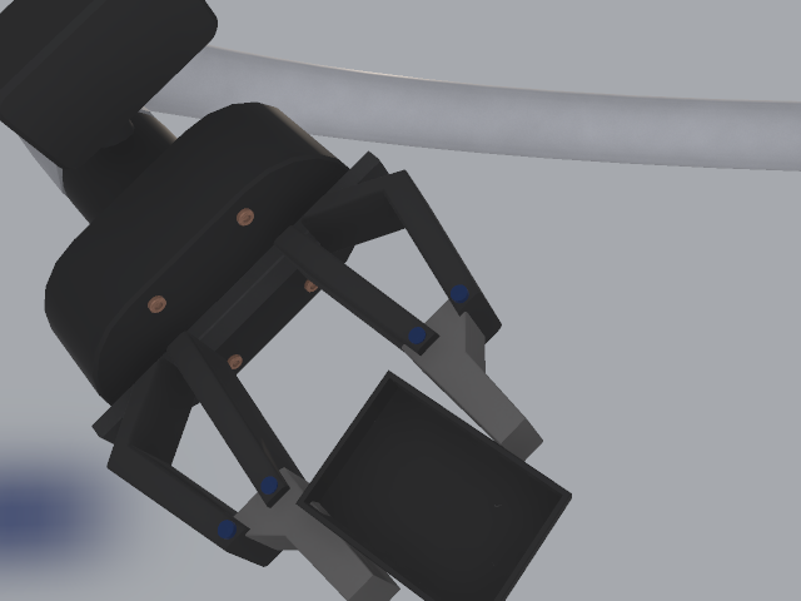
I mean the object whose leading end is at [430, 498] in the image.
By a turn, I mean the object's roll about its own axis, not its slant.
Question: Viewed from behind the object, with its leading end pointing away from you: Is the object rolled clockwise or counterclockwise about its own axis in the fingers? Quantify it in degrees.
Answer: clockwise, 10.4°
